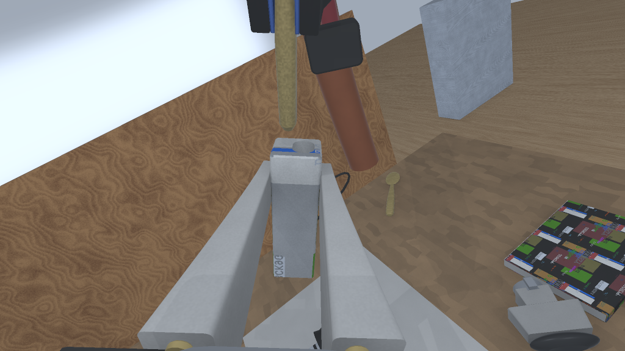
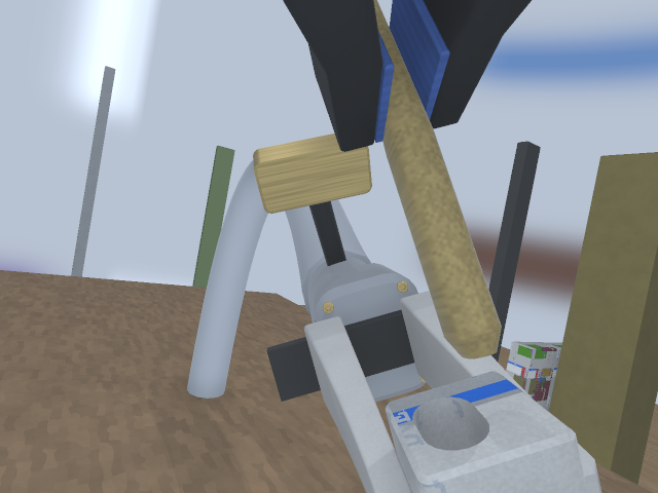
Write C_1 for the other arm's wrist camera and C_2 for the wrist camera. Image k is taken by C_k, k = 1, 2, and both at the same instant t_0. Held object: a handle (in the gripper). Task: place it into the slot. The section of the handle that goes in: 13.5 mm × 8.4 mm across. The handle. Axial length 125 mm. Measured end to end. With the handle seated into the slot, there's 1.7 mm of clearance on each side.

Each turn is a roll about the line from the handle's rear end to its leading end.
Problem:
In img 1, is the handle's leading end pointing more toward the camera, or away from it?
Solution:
away
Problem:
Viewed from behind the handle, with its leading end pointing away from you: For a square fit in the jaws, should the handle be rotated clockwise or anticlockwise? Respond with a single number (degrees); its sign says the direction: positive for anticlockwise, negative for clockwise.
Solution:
0
